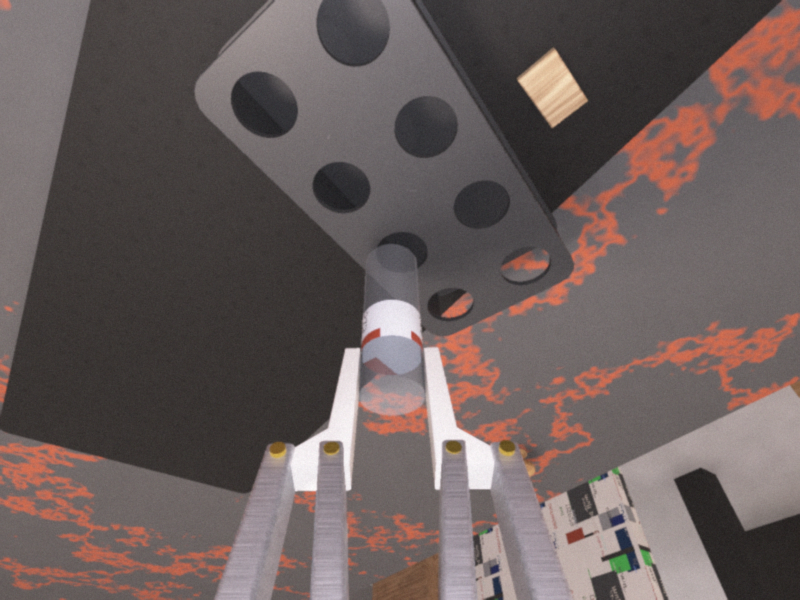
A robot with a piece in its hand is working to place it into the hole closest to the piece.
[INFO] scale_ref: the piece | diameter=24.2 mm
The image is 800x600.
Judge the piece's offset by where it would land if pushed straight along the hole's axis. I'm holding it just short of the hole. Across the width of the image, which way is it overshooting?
To the left.
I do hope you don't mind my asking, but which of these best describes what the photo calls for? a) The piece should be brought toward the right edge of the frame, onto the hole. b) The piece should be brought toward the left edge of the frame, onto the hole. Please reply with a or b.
a
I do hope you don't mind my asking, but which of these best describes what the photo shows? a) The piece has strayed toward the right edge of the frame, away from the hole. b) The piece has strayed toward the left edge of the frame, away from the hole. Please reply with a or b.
b
